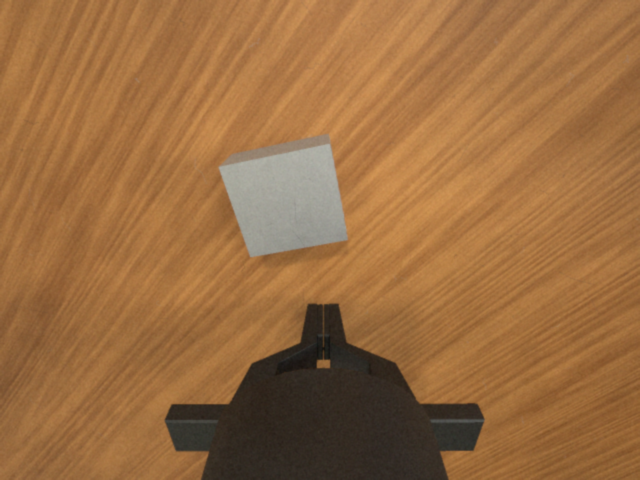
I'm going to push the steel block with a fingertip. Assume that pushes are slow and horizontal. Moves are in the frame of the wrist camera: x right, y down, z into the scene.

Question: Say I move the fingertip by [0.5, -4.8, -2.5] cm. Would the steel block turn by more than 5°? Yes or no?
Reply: Yes

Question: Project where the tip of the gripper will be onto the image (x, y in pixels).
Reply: [336, 201]

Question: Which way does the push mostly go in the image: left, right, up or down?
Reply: up

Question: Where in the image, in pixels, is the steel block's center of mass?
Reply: [289, 196]

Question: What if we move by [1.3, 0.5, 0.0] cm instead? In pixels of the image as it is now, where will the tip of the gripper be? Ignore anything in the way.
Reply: [352, 326]
